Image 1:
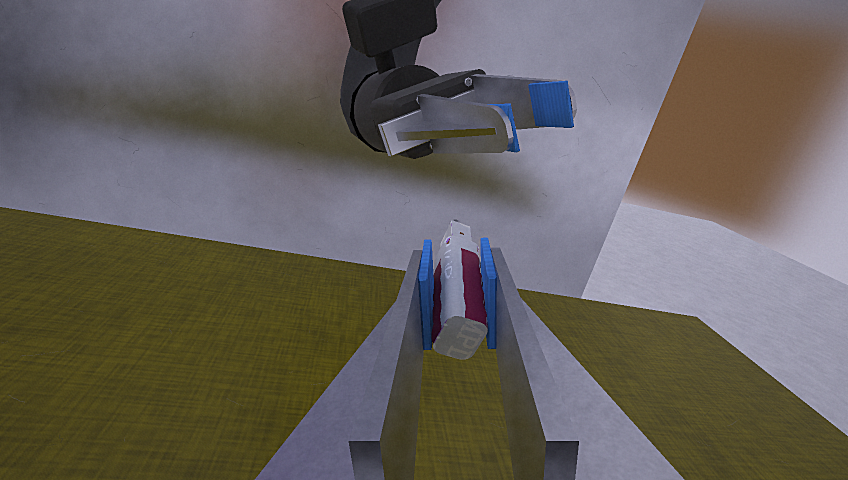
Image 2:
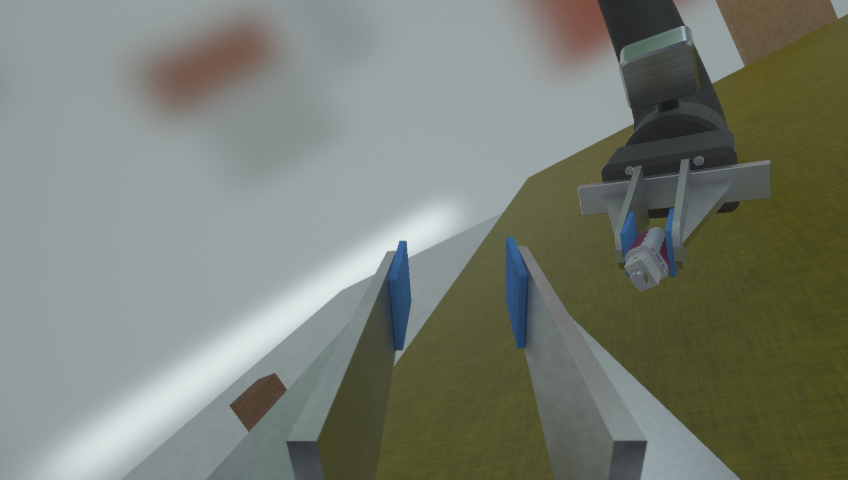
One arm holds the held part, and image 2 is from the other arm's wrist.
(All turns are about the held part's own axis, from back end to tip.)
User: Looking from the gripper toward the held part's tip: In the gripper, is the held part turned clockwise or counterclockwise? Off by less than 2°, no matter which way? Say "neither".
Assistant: Clockwise

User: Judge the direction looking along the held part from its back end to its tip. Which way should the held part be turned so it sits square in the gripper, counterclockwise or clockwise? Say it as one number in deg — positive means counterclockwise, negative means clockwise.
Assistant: 25

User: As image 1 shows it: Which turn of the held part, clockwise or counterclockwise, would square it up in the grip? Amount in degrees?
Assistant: 25° counterclockwise

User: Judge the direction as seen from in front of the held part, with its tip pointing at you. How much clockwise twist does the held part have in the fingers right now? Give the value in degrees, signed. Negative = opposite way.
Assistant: -25

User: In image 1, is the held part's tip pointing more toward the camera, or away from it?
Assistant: Away
